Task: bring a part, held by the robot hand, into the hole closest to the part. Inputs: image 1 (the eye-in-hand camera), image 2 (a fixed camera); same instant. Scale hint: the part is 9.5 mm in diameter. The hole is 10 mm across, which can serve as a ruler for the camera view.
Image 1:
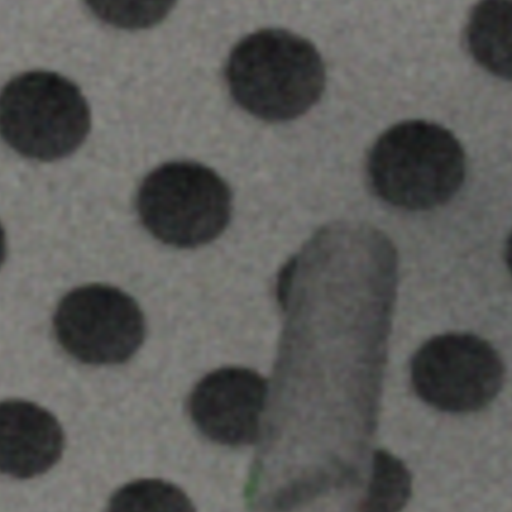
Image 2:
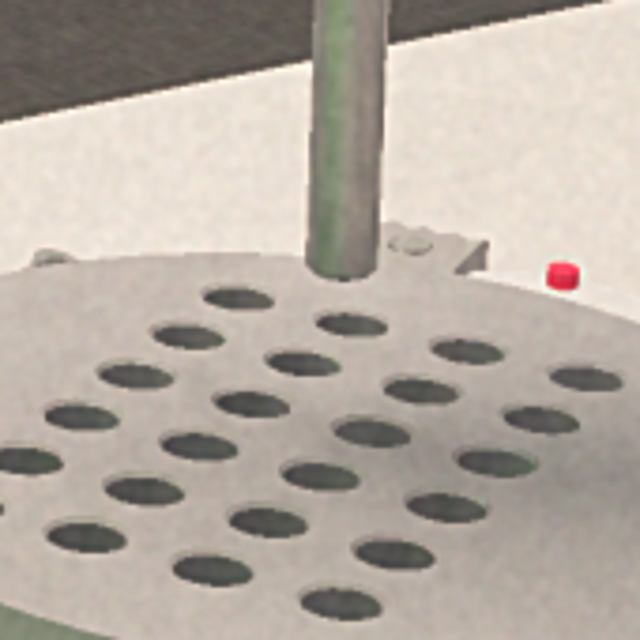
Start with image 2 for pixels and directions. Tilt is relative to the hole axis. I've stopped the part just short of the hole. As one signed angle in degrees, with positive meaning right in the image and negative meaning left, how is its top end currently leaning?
-2°

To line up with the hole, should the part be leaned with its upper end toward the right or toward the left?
Its upper end should be leaned toward the right.

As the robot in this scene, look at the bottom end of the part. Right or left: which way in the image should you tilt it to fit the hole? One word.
left

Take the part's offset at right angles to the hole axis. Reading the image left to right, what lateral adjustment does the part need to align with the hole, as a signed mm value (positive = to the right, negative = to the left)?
+5.8 mm

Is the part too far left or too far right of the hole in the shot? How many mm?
Left, 5.8 mm
